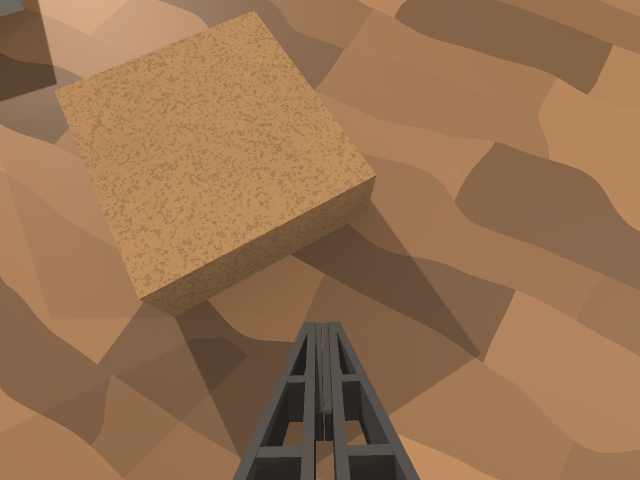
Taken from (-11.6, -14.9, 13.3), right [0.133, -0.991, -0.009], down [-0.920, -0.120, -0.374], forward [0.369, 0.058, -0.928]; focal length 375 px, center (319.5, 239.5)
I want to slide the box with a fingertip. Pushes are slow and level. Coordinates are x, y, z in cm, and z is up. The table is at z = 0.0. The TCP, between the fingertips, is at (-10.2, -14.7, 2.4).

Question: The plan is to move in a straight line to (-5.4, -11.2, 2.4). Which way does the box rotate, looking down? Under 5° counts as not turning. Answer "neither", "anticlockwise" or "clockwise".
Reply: neither

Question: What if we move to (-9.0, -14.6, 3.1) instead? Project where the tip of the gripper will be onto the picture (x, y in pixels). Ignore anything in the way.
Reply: (324, 288)

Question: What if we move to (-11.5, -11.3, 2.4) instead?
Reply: (194, 366)

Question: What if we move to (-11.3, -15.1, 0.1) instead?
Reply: (331, 380)
